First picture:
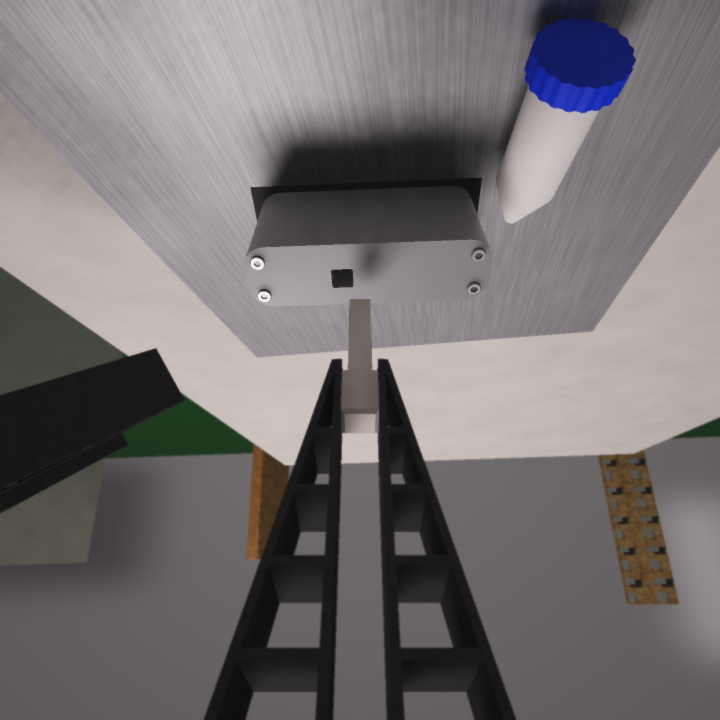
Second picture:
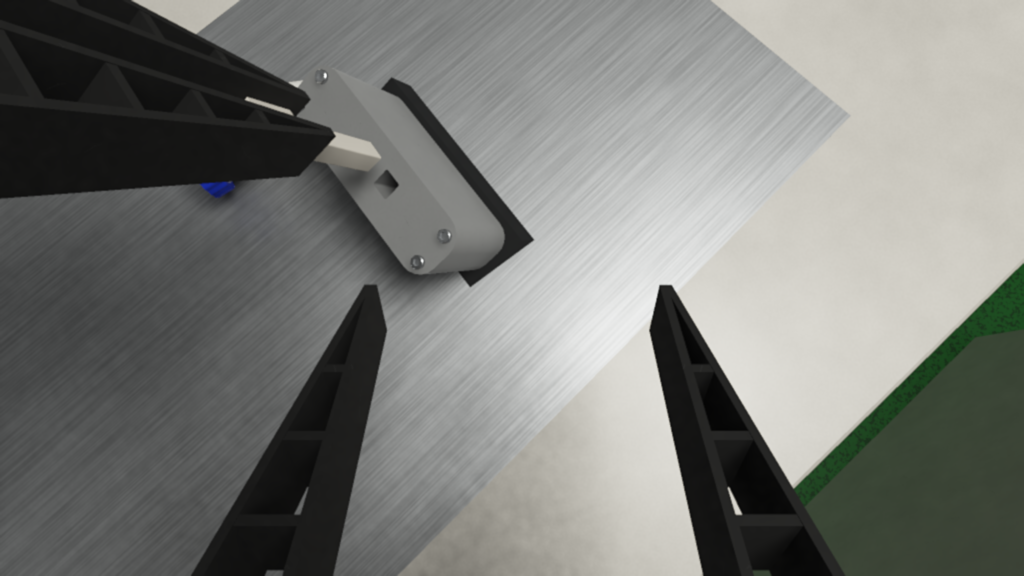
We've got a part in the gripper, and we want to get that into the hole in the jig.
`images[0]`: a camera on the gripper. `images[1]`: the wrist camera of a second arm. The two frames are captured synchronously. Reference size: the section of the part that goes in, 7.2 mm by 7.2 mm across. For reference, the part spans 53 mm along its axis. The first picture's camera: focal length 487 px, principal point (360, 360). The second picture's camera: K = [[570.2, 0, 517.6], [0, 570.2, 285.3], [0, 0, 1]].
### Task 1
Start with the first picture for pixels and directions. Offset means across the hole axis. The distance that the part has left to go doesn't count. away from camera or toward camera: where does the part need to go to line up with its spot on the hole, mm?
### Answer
toward camera, 4.8 mm
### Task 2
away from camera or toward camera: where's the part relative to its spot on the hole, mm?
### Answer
away from camera, 4.8 mm
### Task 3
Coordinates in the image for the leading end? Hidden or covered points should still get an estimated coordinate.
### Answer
(360, 306)
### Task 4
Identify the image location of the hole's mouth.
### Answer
(342, 278)
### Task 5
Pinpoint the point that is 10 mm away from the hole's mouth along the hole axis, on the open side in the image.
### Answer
(341, 294)
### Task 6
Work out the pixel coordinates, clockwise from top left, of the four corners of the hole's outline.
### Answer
(330, 269), (352, 268), (353, 287), (332, 287)
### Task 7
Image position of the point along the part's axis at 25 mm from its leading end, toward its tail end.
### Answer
(360, 354)
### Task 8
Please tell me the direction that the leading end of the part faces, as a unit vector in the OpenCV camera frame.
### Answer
[0.00, -0.68, 0.74]
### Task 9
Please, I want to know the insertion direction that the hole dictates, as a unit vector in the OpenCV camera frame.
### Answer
[0.00, -0.68, 0.74]
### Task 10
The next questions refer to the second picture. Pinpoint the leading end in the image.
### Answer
(369, 157)
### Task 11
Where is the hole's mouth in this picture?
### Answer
(386, 184)
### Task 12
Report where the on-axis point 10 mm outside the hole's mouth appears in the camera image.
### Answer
(369, 181)
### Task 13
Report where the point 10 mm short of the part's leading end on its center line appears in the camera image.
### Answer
(350, 152)
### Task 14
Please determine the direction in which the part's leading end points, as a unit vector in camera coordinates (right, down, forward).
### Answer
[0.35, -0.06, 0.93]
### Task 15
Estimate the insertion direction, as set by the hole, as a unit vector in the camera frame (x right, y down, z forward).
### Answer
[0.35, -0.06, 0.93]
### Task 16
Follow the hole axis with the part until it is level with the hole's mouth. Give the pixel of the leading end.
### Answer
(386, 161)
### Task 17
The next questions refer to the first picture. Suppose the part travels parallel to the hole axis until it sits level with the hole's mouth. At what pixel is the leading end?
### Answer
(360, 290)
